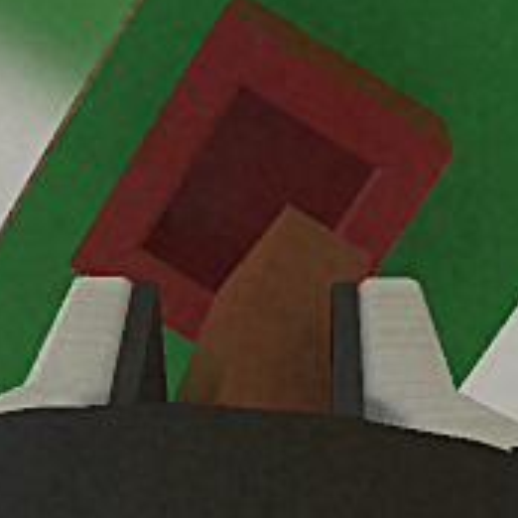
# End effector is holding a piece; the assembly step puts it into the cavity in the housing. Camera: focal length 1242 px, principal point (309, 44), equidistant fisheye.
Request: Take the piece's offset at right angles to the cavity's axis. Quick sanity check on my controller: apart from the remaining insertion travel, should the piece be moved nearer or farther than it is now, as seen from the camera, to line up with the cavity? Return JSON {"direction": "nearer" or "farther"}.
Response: {"direction": "nearer"}

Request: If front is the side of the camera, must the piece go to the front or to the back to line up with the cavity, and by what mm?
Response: To the front, 2.8 mm.

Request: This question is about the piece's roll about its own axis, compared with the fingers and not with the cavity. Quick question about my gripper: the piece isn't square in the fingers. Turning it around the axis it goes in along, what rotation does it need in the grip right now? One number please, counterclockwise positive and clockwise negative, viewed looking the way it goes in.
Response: 32°

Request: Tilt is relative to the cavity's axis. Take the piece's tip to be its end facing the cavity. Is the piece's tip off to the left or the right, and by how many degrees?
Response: The right, 5°

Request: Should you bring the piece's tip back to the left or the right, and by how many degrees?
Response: The left, 5°

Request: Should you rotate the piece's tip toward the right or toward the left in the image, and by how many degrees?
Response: Toward the left, 5°

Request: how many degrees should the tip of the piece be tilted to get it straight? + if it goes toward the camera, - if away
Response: -22°

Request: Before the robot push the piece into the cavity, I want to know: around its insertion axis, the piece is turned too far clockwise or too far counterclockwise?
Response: Too far clockwise

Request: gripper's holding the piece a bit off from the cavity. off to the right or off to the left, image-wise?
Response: to the right

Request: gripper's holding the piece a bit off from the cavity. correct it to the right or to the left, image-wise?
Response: to the left
